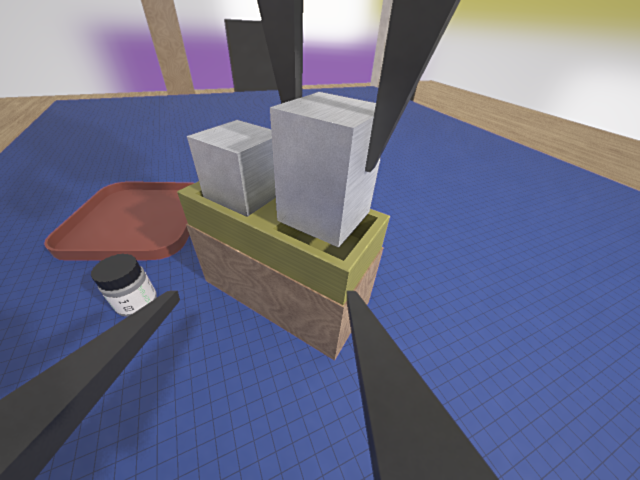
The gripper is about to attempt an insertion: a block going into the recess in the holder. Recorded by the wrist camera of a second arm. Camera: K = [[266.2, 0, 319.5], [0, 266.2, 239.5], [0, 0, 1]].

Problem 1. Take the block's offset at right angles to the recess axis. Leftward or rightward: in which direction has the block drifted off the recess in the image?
Leftward
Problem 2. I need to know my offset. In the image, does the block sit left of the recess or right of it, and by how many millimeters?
Left of it, 2.3 mm
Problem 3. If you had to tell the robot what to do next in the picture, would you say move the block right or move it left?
I'd say move it right.
